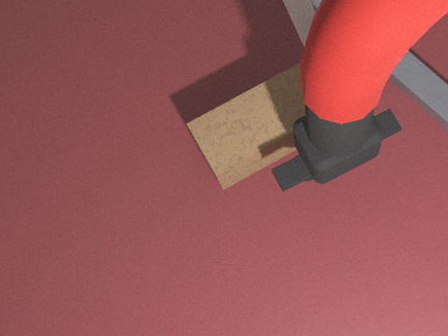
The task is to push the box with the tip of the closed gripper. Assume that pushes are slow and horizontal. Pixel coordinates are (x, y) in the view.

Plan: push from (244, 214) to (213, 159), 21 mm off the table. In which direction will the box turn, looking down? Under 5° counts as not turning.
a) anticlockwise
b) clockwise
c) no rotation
b

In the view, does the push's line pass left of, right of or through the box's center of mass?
Left of it

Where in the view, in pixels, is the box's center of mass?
(260, 127)
